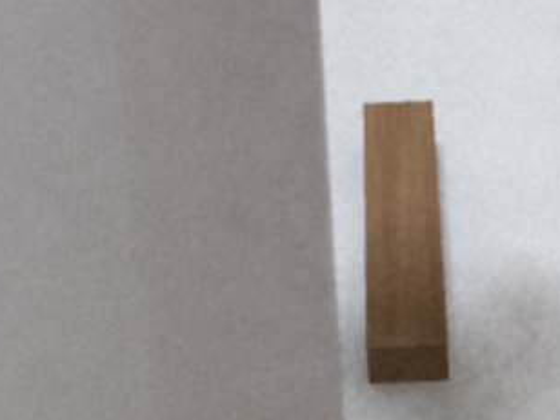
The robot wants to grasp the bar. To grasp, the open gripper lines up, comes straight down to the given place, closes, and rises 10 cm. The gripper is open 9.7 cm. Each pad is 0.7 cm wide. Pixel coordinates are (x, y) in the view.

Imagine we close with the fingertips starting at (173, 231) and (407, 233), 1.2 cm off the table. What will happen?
A finger hits the bar on the way in.
